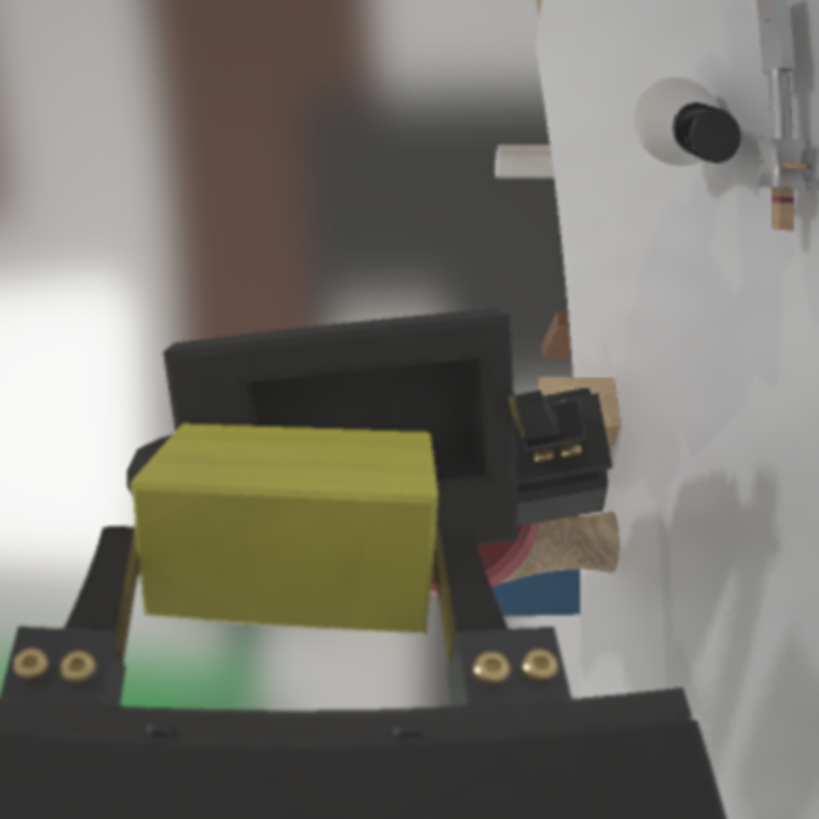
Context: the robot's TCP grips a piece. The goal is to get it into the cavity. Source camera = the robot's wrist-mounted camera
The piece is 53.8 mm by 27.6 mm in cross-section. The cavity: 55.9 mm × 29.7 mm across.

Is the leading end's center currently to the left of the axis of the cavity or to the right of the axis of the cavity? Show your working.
Leading end at (304, 486), cavity at (370, 432)
Gap along the axis ≈ 15.4 mm
Pushed straight in, it lands at (304, 465)
Its miss has a component of 70.3 px to the left
Scale that way ≈ 4.18 px/mm
Offset = 70.3 / 4.18 = 16.8 mm
Answer: left
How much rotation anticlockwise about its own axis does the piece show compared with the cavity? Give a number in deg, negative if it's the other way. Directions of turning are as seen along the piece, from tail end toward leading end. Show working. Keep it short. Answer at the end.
Across its leading end, its midline runs from (190, 481) to (421, 491)
Matched to the cavity, that would run from (191, 493) to (421, 478)
So it's rolled about 7° clockwise
Answer: -7
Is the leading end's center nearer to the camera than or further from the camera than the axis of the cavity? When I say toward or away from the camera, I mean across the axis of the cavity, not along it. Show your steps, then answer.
Leading end at (304, 486), cavity at (370, 432)
Gap along the axis ≈ 15.4 mm
Pushed straight in, it lands at (304, 465)
Its miss has a component of 23.4 px further from the camera
Scale that way ≈ 4.0 px/mm
Offset = 23.4 / 4.0 = 5.8 mm
Answer: further
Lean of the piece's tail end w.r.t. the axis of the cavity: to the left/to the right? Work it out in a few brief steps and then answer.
Leading end at (304, 486)
30 mm back along its center line: (285, 546)
If it were straight, that would be at (304, 540)
The difference has a component of 19.5 px to the left
At about 5.4 px/mm, that's 19.5 / 5.4 = 3.6 mm
Its tail end leans asin(3.6 / 30) = 7° that way, so its leading end points to the right
Answer: left
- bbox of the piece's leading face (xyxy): [187, 427, 424, 544]
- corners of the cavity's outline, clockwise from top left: (245, 384), (481, 359), (487, 477), (262, 502)
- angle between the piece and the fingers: 24°
